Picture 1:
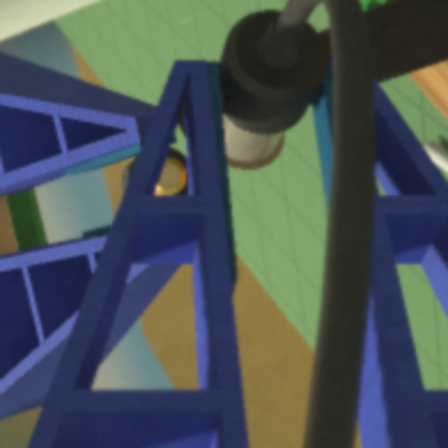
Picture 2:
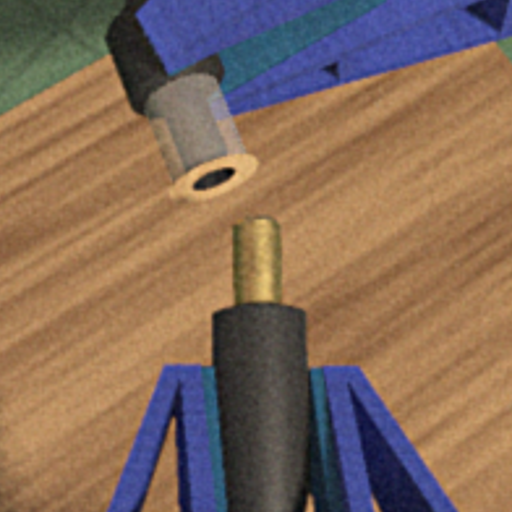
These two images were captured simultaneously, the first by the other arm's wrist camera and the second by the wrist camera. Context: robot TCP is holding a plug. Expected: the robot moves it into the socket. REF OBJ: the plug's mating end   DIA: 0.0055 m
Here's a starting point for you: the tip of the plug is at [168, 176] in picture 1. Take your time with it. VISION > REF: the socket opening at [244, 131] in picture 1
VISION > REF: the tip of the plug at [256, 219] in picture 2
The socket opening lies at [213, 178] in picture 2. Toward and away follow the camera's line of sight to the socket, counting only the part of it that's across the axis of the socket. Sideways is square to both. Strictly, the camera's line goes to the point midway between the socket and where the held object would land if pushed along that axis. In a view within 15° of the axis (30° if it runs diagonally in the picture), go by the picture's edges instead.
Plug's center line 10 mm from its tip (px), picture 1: [162, 178]
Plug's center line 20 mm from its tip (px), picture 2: [260, 393]
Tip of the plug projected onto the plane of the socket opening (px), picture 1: [176, 148]
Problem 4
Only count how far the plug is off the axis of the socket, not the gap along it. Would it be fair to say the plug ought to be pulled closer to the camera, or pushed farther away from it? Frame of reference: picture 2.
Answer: pushed
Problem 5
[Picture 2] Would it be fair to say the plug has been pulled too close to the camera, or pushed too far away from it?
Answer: pulled
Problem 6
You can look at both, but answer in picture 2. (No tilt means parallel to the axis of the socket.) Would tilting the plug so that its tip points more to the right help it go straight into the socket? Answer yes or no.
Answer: no
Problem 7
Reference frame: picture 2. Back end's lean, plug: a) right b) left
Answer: b
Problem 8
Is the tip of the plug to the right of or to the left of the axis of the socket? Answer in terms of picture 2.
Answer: Right
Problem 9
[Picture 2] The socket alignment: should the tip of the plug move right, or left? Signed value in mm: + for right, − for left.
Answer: -2.8
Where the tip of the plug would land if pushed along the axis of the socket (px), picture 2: [224, 141]
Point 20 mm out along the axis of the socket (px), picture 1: [222, 184]
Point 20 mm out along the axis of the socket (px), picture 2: [272, 325]
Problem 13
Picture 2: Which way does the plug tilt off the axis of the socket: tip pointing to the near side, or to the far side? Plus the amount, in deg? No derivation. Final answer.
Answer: Near side, 1°
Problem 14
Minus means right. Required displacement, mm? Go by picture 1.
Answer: -8.0 mm
